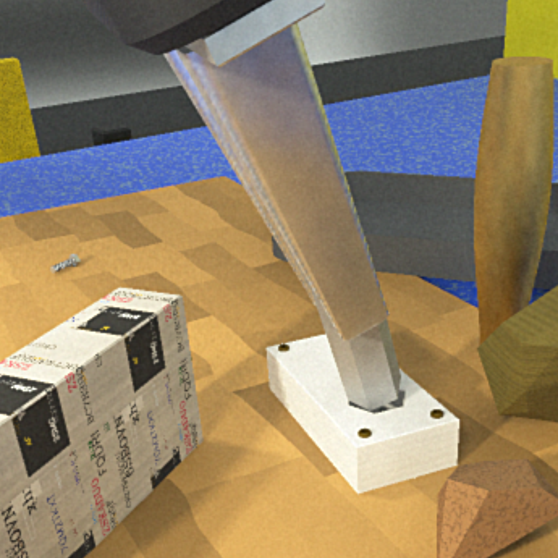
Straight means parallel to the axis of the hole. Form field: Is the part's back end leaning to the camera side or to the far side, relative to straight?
The back end leans 20° to the camera side.
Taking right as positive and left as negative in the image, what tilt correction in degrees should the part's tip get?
-11°
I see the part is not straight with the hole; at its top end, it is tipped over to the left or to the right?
It is tipped to the left.
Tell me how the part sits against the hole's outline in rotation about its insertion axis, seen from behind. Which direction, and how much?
Clockwise, 7 degrees
